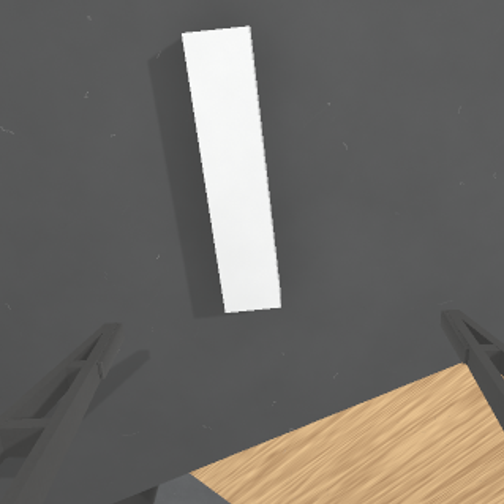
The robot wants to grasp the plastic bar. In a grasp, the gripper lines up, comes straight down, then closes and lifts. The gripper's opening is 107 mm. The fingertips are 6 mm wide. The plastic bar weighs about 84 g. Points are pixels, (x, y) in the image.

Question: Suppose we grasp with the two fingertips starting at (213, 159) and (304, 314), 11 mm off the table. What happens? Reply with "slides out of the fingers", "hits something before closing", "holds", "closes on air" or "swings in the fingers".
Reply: hits something before closing
